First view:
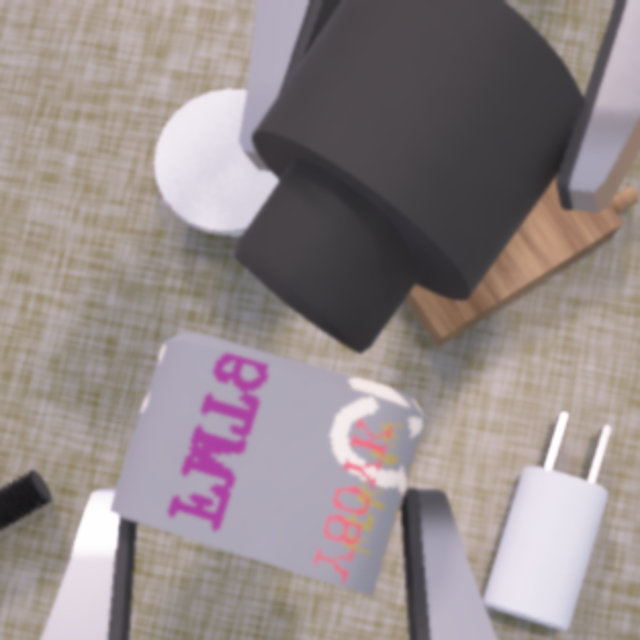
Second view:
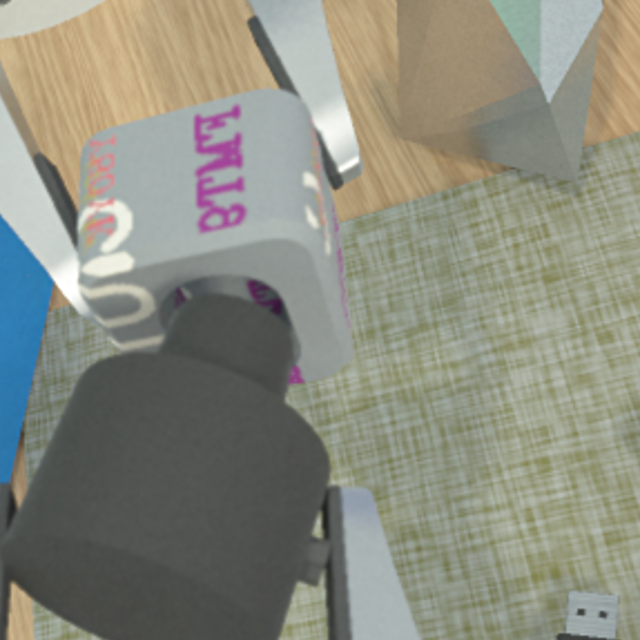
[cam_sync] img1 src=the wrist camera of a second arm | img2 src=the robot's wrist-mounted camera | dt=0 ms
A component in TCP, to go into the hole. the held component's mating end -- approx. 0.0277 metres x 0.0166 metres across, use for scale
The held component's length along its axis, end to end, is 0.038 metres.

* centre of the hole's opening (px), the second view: [232, 335]
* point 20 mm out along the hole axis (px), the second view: [237, 456]
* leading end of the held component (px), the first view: [300, 307]
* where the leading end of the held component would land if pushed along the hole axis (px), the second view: [230, 299]

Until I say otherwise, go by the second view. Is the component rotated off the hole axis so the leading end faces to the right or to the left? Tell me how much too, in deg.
right, 20°

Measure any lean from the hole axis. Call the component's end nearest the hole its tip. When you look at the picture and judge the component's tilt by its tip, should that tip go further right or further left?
The tip should go further left.

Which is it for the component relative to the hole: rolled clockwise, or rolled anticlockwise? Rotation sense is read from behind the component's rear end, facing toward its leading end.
clockwise

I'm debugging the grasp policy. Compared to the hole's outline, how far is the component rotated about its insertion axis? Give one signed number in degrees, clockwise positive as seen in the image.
18°
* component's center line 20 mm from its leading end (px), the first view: [389, 180]

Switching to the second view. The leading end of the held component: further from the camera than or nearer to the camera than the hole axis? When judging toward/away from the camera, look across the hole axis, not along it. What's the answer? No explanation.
nearer

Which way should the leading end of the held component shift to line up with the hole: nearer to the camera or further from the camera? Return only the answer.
further
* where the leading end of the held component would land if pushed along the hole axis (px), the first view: [279, 373]
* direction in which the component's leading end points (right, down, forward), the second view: [0.33, -0.86, 0.40]
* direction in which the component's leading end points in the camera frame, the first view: [-0.58, 0.81, 0.10]
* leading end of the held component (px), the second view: [232, 356]
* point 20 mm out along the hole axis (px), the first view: [340, 258]
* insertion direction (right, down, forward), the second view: [-0.02, -0.91, 0.41]
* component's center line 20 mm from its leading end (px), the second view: [184, 482]
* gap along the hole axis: 9.3 mm
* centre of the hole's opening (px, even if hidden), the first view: [299, 390]

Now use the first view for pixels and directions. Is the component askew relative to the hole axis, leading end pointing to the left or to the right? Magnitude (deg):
left, 18°

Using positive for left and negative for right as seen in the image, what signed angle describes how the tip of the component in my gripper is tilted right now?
18°

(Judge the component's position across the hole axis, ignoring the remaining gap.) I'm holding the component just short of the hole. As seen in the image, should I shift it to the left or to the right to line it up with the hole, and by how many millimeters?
To the right, 3.3 mm

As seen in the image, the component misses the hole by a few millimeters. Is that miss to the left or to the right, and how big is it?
To the left, 3.3 mm
